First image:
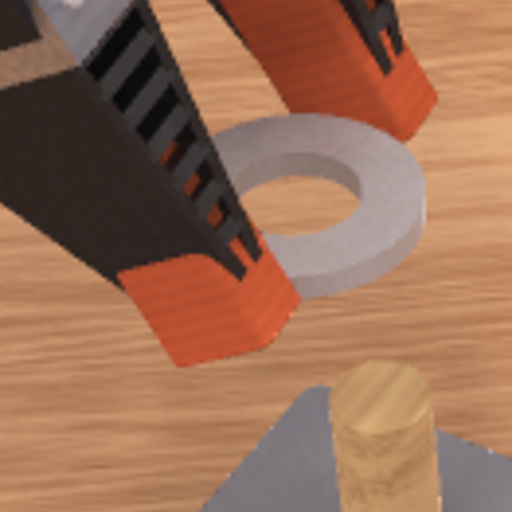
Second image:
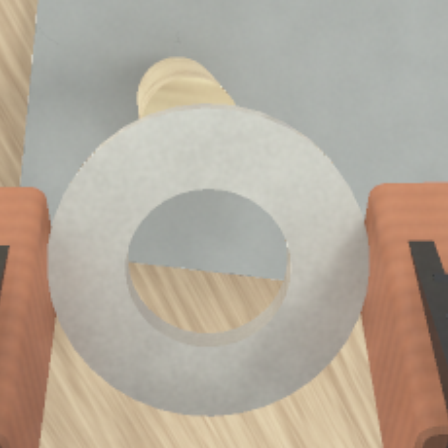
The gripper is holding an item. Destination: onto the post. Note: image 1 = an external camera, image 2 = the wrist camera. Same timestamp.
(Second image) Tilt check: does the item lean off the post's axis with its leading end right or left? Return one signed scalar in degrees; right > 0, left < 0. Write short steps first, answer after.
Leading end at (207, 258)
10 mm back along its center line: (209, 288)
If it were straight, that would be at (216, 288)
The difference has a component of 7.5 px left
At about 10.09 px/mm, that's 7.5 / 10.09 = 0.7 mm
Its back end leans asin(0.7 / 10) = 4° that way, so its leading end points right
So: +4

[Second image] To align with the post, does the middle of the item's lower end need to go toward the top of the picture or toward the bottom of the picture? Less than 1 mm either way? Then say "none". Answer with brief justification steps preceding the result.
Leading end at (207, 258), post at (190, 128)
Gap along the axis ≈ 29.6 mm
Pushed straight on, it lands at (189, 196)
Its miss has a component of 68.6 px toward the bottom of the picture
Scale that way ≈ 7.14 px/mm
Offset = 68.6 / 7.14 = 9.6 mm
So: Up
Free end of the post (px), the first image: (380, 396)
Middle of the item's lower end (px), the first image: (296, 217)
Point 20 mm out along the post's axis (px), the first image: (369, 288)
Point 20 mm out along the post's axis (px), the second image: (202, 155)
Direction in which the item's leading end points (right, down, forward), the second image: [0.00, -0.29, 0.96]
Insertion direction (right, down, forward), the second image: [-0.07, -0.29, 0.96]
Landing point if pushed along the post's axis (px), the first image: (315, 378)

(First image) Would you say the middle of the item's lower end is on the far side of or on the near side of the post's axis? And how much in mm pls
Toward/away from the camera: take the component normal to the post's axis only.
4.8 mm to the far side

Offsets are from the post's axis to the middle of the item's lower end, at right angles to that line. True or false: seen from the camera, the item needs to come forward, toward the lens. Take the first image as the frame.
True
